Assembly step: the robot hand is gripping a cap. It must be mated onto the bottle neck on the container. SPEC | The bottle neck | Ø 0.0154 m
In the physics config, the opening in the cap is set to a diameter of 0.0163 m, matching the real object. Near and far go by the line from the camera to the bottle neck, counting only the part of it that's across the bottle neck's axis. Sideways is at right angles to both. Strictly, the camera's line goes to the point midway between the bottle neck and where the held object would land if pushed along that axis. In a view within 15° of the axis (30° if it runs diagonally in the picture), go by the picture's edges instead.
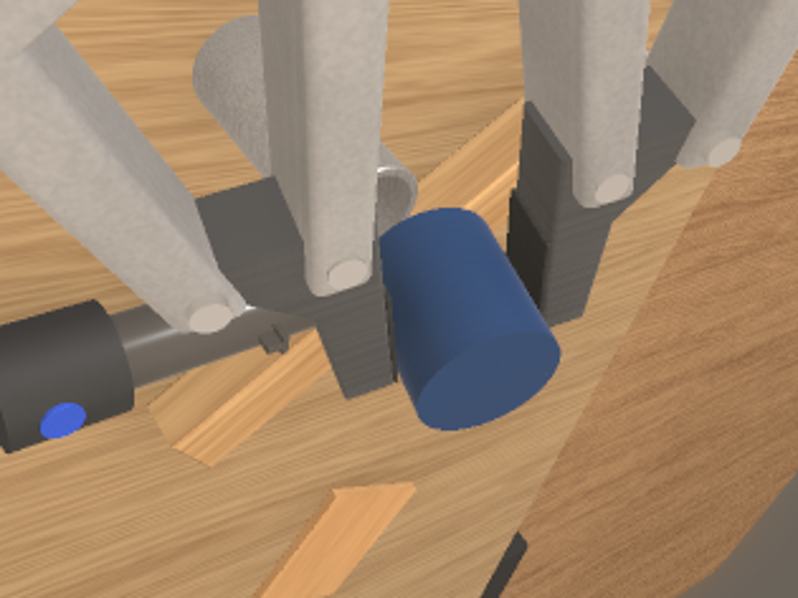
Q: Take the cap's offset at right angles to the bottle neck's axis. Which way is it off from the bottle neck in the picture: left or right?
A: Right

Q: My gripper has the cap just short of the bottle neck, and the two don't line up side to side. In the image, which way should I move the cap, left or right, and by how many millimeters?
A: Left, 0.7 mm

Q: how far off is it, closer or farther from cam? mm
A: farther, 5.6 mm

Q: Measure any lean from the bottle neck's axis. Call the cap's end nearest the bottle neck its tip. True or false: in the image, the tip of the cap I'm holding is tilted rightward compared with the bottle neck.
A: True

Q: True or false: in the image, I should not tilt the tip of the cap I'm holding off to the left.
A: False

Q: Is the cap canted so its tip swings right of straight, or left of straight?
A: Right
